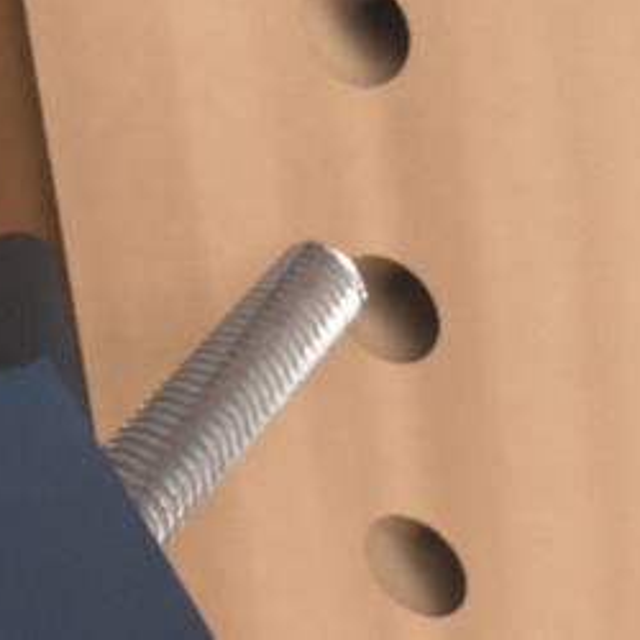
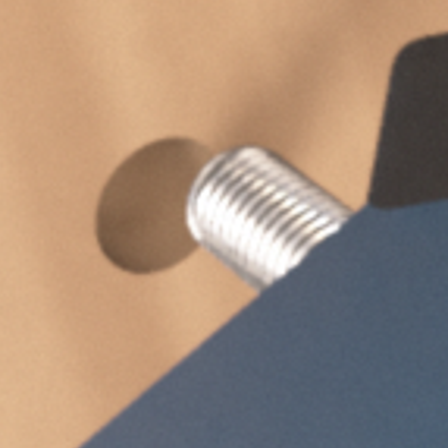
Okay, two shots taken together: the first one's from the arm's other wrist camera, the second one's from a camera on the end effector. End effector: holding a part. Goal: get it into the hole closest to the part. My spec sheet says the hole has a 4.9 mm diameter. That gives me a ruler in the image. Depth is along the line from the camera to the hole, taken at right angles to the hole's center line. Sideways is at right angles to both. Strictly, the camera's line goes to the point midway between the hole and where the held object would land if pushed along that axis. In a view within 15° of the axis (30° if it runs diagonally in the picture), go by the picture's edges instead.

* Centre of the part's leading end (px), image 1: (323, 280)
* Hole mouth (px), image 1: (385, 309)
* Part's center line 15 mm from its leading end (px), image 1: (136, 491)
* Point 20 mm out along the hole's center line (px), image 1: (98, 576)
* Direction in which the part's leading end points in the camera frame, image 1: [0.57, -0.38, 0.73]
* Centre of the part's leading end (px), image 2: (237, 196)
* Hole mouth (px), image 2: (161, 205)
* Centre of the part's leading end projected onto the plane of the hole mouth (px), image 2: (232, 193)
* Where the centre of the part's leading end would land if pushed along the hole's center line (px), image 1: (327, 277)
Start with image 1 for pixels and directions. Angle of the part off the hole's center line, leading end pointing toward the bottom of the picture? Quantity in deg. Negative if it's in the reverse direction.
-5.0
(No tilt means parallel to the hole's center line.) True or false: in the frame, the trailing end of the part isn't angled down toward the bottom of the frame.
False
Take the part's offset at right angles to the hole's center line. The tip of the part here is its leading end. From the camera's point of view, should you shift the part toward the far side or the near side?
The near side
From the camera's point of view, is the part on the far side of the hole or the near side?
The far side
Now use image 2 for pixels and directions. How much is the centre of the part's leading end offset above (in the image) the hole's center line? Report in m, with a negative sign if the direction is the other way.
0.0018
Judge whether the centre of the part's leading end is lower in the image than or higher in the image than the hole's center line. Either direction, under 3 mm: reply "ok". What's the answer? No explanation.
ok
